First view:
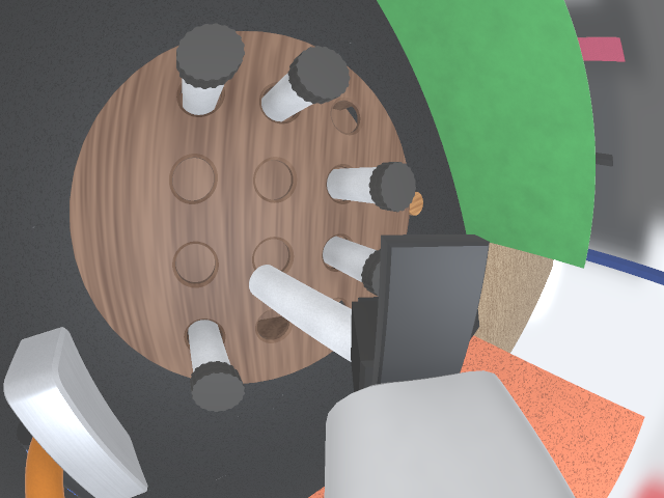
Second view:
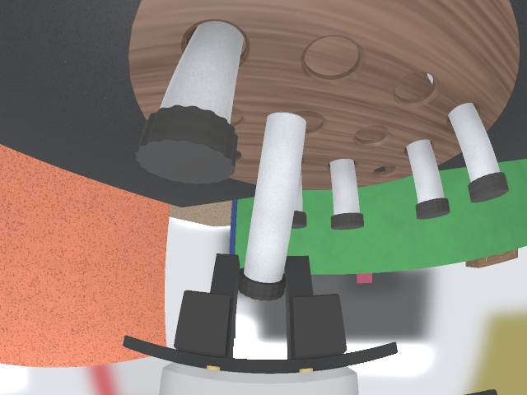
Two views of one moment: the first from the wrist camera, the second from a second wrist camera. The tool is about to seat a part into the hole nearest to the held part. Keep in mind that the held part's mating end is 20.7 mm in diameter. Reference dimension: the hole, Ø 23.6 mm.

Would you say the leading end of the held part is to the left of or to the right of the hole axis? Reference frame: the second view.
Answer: Left

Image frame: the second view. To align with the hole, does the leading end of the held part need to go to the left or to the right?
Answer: Right

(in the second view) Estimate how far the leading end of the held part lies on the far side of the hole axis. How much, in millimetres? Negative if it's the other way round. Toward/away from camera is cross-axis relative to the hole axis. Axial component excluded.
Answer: -11.0

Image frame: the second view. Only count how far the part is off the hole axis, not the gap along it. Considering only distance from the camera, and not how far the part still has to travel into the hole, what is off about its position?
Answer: It is too close to the camera

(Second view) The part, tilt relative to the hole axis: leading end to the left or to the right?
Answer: Right

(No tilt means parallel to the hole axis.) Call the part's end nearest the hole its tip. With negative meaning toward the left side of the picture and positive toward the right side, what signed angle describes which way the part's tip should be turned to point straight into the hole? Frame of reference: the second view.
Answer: -10.3°

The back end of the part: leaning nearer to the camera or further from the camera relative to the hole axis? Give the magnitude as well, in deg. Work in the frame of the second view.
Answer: Further, 15.8°

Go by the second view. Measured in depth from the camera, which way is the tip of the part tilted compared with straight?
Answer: Toward the camera
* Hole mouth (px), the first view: (273, 258)
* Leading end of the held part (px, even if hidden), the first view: (262, 280)
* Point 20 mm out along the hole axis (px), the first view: (285, 268)
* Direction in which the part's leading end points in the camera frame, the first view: [-0.75, -0.29, 0.60]
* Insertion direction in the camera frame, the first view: [-0.52, -0.23, 0.83]
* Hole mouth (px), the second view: (304, 125)
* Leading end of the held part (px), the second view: (286, 118)
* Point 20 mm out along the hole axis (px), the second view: (306, 155)
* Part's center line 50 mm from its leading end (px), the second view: (273, 213)
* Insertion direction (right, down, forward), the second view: [0.02, -0.96, 0.28]
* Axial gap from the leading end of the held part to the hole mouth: 3.2 mm
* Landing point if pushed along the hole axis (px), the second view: (286, 114)
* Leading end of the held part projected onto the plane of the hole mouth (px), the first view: (261, 278)
